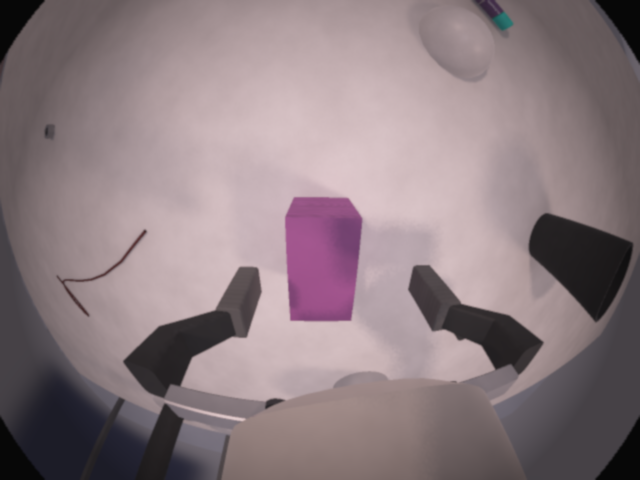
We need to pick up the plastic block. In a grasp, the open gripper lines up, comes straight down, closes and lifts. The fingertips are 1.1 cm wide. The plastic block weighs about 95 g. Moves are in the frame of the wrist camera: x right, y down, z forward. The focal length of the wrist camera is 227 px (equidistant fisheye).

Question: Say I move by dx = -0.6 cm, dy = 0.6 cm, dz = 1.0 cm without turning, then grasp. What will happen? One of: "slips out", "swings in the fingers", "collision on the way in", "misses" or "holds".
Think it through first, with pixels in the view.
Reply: Open fingertips: [253, 287] and [390, 286]
Their height above the table: 5.4 cm
Way in: clear.
Between the pads: nothing. They close 0.7 cm short of it.
Answer: misses
